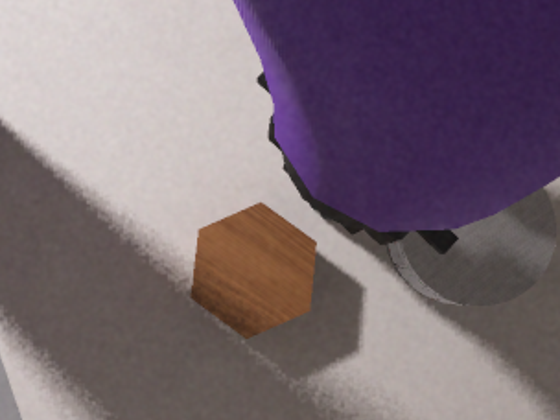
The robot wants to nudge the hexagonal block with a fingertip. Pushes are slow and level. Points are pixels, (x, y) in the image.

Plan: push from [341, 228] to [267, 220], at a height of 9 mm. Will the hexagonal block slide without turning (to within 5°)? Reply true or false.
false
